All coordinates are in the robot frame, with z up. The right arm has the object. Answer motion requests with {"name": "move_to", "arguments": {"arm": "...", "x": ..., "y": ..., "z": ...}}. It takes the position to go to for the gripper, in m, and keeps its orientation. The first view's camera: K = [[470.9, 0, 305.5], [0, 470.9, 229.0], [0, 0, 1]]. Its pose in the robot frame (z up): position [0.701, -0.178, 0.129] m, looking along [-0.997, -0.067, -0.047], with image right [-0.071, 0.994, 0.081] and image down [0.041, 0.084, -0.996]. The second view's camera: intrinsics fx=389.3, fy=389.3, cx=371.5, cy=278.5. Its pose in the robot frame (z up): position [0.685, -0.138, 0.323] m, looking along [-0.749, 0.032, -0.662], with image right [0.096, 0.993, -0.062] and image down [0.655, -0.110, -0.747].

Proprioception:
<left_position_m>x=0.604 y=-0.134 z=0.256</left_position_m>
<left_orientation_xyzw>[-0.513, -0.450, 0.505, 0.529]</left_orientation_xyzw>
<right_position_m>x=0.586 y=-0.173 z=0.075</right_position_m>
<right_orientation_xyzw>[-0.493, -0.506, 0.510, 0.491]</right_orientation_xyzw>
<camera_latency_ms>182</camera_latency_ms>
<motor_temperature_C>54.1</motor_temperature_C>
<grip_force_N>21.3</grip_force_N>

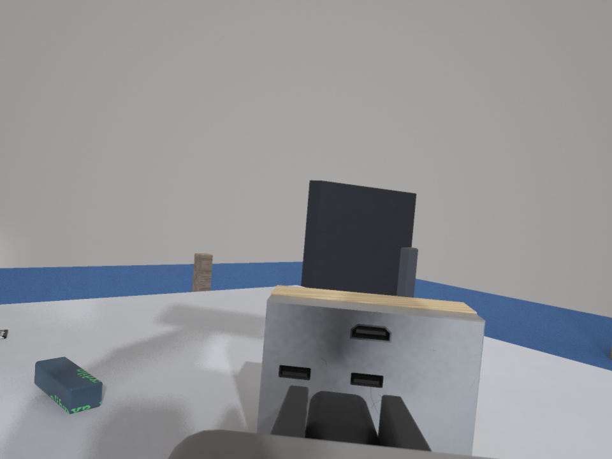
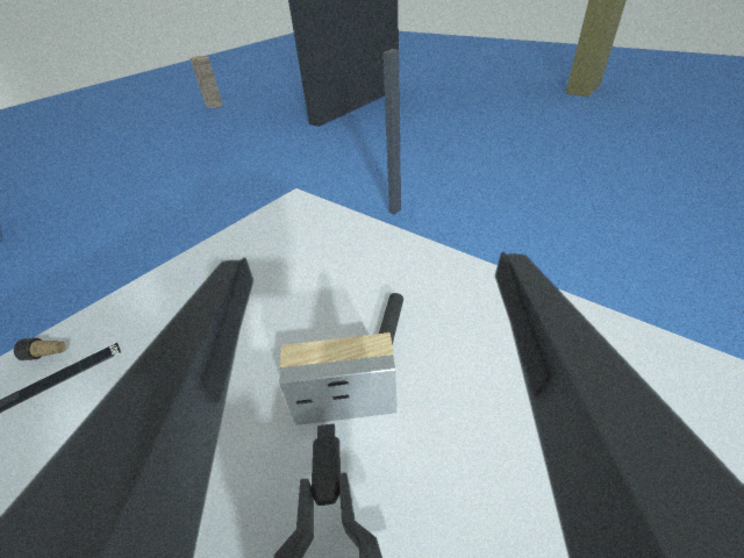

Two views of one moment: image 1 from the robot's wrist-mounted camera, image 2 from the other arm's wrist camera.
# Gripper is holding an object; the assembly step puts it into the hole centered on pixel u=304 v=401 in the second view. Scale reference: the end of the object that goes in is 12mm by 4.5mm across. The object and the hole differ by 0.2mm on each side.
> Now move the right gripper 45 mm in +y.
{"name": "move_to", "arguments": {"arm": "right", "x": 0.586, "y": -0.128, "z": 0.075}}

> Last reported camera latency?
182 ms
